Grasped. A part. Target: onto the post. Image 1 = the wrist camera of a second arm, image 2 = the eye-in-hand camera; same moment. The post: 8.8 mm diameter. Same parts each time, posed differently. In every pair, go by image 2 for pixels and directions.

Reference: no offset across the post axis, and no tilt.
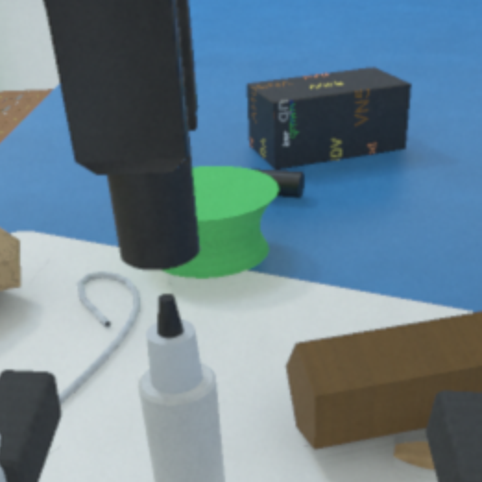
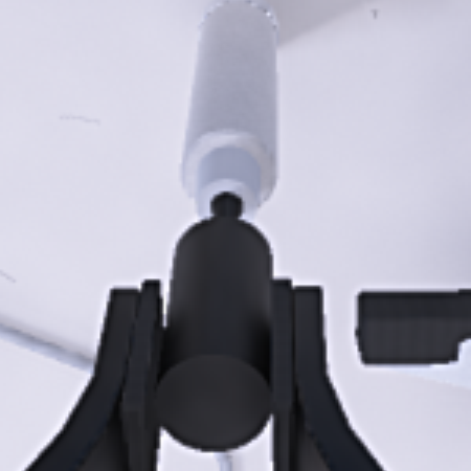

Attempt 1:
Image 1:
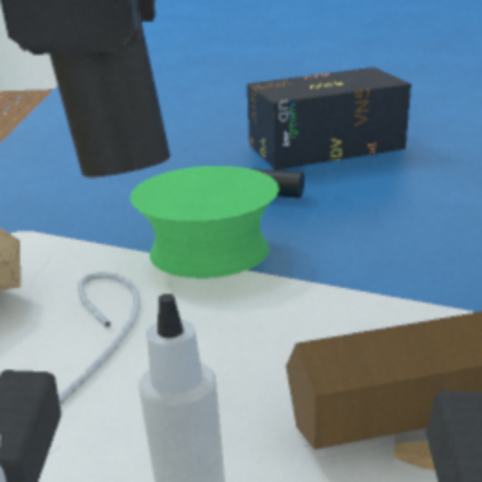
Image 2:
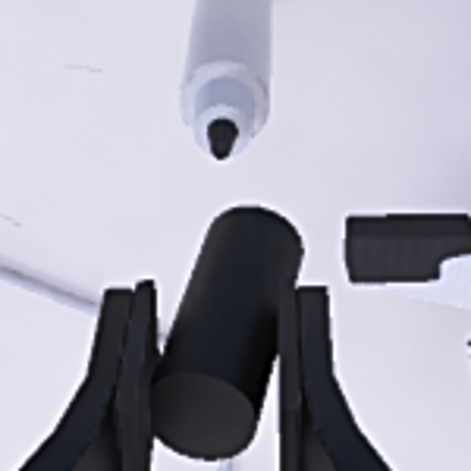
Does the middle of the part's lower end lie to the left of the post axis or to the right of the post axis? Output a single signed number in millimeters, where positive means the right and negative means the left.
5.0
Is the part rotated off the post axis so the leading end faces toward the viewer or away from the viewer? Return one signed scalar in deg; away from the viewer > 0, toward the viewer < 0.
-8.4
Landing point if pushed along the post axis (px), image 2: [257, 165]

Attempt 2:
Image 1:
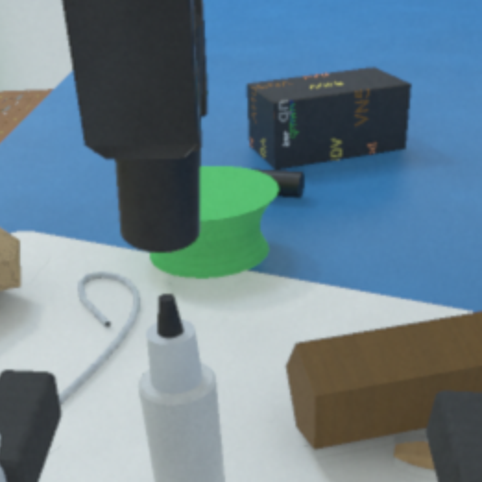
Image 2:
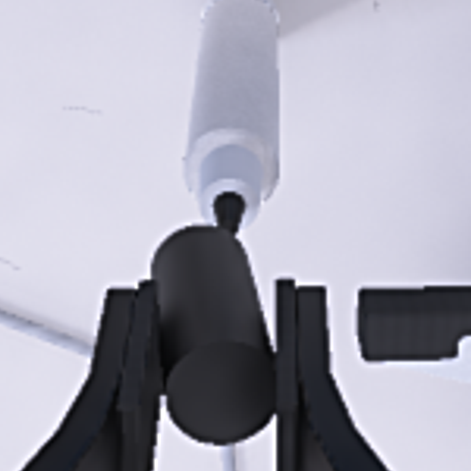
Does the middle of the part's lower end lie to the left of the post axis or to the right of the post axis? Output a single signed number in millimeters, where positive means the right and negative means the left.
-3.1
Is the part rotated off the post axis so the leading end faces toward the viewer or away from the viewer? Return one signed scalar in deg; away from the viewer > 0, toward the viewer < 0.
6.7
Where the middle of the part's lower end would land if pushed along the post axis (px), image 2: [203, 230]

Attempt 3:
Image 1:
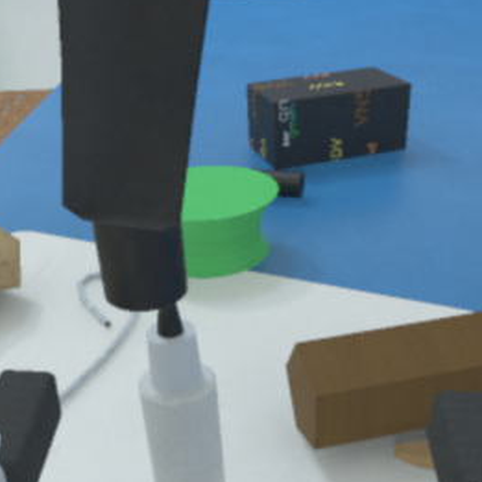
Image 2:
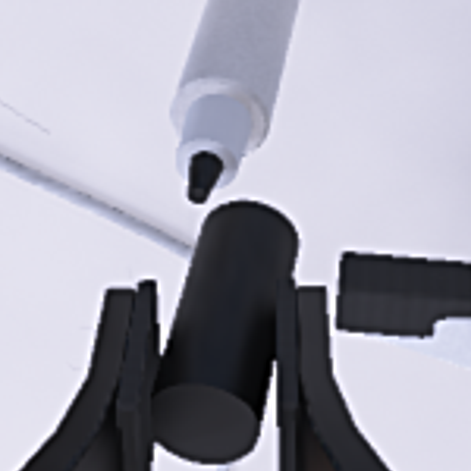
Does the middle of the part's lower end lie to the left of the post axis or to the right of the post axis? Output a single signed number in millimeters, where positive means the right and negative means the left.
7.4
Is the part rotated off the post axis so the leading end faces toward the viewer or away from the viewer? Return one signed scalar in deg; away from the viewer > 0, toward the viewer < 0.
0.4
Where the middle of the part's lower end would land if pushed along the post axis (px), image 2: [256, 211]
